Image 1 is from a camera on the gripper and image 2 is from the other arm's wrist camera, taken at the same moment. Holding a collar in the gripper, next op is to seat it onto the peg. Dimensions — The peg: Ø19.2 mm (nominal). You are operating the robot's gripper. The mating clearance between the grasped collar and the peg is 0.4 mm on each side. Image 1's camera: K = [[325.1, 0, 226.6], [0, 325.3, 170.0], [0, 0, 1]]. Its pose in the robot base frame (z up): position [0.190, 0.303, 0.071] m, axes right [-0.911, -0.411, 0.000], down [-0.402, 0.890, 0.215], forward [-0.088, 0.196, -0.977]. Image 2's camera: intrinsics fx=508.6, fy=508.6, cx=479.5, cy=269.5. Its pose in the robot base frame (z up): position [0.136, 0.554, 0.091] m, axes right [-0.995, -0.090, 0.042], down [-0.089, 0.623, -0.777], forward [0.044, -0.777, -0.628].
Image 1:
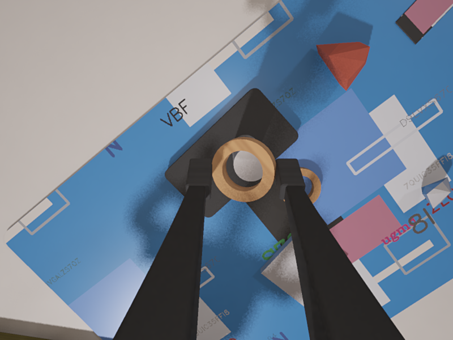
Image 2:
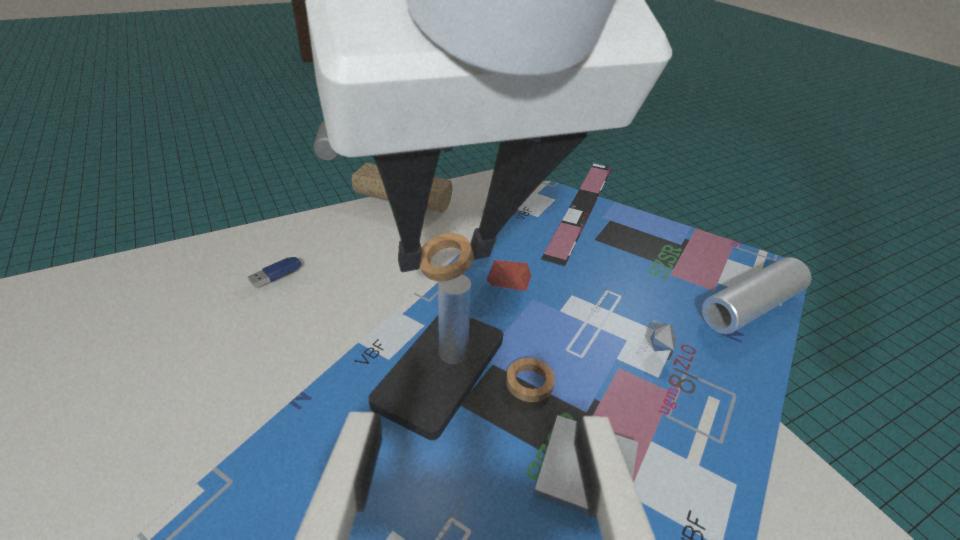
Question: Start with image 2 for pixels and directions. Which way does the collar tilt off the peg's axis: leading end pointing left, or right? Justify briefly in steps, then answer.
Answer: Leading end at [447, 260]
10 mm back along its center line: [442, 248]
If it were straight, that would be at [447, 246]
The difference has a component of 5.0 px left
At about 1.82 px/mm, that's 5.0 / 1.82 = 2.7 mm
Its rear end leans asin(2.7 / 10) = 16° that way, so its leading end points right
=> right
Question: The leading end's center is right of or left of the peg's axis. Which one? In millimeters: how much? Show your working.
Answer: Leading end at [447, 260], peg at [454, 283]
Gap along the axis ≈ 16.8 mm
Pushed straight on, it lands at [447, 283]
Its miss has a component of 7.5 px left
Scale that way ≈ 1.71 px/mm
Offset = 7.5 / 1.71 = 4.4 mm
=> 4.4 mm left
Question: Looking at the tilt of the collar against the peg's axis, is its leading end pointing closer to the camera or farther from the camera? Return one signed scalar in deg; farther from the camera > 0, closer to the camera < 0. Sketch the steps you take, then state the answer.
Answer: Leading end at [447, 260]
10 mm back along its center line: [442, 248]
If it were straight, that would be at [447, 246]
The difference has a component of 1.6 px closer to the camera
At about 1.08 px/mm, that's 1.6 / 1.08 = 1.5 mm
Its rear end leans asin(1.5 / 10) = 9° that way, so its leading end points farther from the camera
=> 9
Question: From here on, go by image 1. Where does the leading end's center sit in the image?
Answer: [245, 167]
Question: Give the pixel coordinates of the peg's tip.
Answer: [251, 164]
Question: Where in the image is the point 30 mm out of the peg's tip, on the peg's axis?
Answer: [256, 177]
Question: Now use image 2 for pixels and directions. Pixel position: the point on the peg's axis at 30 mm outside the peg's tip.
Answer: [455, 242]
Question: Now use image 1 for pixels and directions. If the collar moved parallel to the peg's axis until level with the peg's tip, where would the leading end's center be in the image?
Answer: [243, 161]
